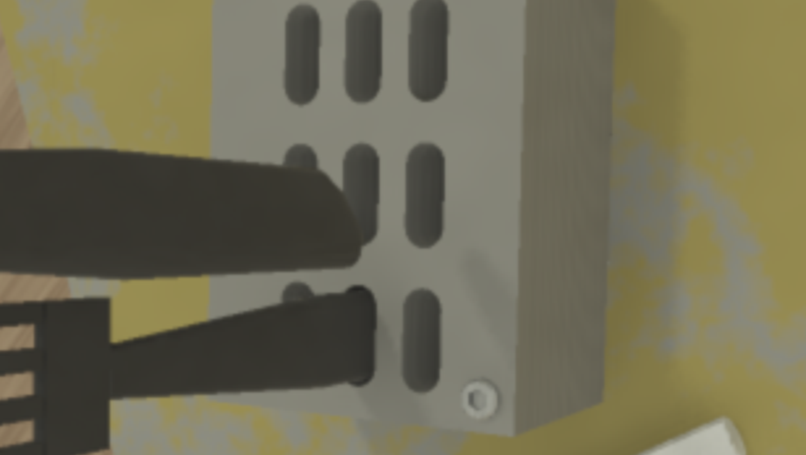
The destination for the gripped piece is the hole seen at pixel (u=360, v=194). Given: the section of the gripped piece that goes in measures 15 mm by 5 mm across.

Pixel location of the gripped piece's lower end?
[345, 218]
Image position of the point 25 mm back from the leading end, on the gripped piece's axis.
[234, 216]
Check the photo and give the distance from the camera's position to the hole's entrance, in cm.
18.9 cm
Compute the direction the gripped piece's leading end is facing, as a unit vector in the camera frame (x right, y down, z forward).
[0.43, -0.04, 0.90]
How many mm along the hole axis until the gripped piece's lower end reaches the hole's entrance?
26 mm
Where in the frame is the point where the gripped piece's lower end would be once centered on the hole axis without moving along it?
[262, 188]
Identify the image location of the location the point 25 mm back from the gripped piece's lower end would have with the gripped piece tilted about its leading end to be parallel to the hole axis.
[231, 215]
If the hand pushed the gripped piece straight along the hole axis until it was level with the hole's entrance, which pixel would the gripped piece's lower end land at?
[435, 220]
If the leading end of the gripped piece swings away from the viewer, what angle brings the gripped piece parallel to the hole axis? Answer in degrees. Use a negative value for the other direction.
-1.0
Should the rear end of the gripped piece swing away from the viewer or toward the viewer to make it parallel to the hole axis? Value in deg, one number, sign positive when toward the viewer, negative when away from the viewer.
-1.0
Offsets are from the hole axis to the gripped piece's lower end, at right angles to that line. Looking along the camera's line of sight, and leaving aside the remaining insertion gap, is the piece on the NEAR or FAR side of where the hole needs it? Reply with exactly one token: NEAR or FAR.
NEAR
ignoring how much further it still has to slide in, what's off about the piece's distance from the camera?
it's too close
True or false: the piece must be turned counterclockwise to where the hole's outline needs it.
False
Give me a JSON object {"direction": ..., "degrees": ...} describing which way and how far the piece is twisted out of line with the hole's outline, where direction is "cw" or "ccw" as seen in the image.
{"direction": "ccw", "degrees": 30.8}
